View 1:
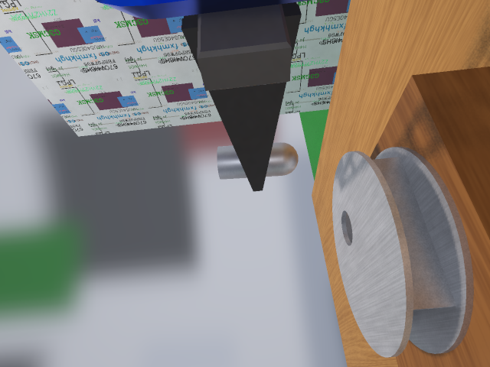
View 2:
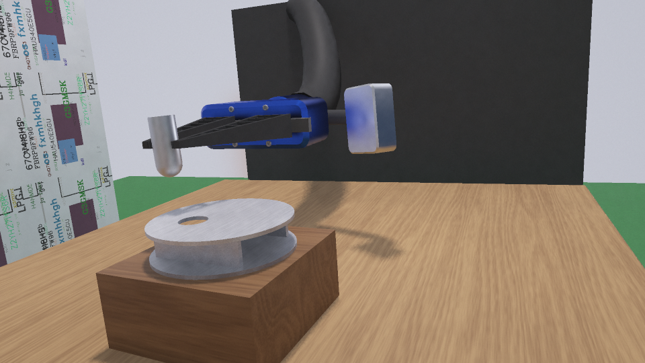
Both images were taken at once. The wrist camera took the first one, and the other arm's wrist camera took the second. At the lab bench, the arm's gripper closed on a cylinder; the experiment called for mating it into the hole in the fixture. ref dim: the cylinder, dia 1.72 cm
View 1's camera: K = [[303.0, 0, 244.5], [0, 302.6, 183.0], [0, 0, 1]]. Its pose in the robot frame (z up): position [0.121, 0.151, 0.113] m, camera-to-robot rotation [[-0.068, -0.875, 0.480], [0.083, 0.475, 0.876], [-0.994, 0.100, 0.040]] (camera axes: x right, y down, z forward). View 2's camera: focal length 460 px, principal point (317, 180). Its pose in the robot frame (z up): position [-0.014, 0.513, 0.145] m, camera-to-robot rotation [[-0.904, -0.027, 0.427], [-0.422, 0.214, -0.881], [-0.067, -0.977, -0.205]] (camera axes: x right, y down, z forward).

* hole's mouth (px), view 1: (346, 228)
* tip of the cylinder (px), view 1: (297, 158)
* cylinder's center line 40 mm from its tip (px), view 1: (220, 163)
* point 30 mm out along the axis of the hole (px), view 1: (288, 233)
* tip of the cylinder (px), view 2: (171, 176)
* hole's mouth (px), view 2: (193, 220)
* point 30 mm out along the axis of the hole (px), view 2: (187, 171)
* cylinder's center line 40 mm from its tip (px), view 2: (161, 116)
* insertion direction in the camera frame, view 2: [0.07, 0.98, 0.20]
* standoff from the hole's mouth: 21.8 mm
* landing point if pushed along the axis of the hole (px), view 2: (175, 208)
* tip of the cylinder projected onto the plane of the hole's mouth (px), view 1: (340, 153)
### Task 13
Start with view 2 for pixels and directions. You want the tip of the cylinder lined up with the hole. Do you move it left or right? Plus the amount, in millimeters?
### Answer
right, 9.8 mm
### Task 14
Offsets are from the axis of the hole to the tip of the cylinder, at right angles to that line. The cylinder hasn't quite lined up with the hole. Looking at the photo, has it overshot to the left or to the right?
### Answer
It has overshot to the left.
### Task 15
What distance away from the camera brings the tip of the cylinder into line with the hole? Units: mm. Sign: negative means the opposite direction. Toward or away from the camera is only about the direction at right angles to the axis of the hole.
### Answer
-37.5
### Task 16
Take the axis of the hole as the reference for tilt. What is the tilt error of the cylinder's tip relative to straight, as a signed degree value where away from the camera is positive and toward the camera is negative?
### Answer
-2°
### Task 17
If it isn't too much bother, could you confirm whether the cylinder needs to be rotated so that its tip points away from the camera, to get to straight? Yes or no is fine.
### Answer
Yes
